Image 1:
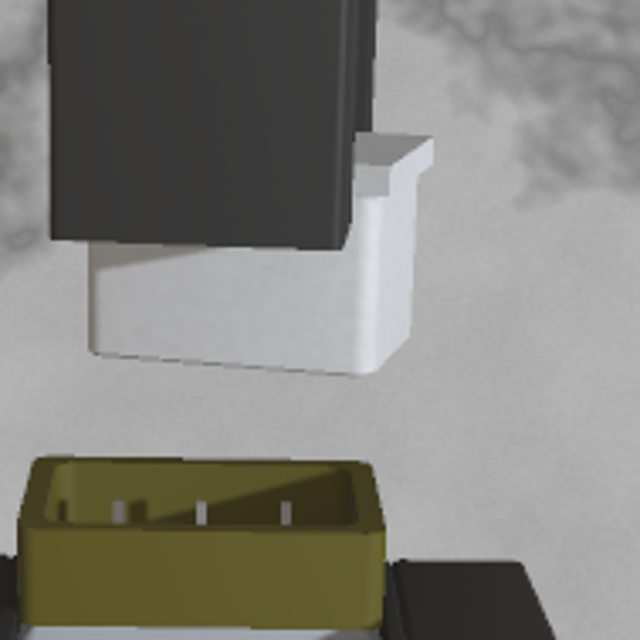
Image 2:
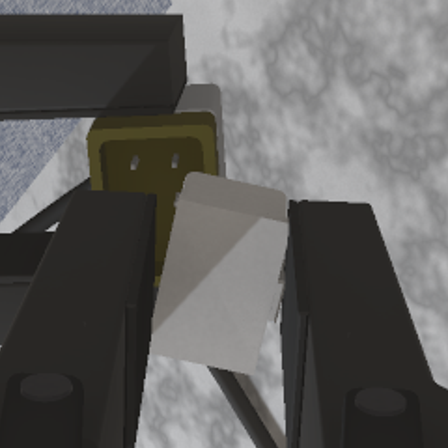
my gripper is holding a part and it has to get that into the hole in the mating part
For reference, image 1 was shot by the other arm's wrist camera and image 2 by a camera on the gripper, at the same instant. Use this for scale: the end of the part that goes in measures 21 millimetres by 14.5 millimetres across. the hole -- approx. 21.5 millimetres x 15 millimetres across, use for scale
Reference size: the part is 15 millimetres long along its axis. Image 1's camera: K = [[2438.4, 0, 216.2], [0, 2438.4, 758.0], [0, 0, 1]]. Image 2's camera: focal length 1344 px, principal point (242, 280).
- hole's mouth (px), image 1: (202, 493)
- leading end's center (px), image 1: (251, 345)
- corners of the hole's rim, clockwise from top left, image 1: (55, 462), (349, 466), (361, 526), (42, 521)
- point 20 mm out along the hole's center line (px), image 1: (206, 205)
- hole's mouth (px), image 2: (156, 208)
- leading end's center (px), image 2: (221, 248)
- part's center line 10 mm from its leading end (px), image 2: (218, 276)
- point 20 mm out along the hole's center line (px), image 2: (142, 260)
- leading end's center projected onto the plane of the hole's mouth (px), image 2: (224, 227)
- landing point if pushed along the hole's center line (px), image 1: (249, 456)
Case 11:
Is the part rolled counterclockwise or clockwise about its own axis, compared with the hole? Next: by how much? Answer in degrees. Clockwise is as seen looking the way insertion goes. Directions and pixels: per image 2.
15.9° clockwise
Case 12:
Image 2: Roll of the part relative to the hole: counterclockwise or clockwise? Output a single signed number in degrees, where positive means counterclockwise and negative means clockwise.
-15.9
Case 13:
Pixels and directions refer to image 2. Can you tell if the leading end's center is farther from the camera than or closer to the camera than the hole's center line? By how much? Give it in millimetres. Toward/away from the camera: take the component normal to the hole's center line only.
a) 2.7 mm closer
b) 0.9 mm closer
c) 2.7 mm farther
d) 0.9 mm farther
d
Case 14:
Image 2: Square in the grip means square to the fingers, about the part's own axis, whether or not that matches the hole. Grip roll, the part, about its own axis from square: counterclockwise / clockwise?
clockwise
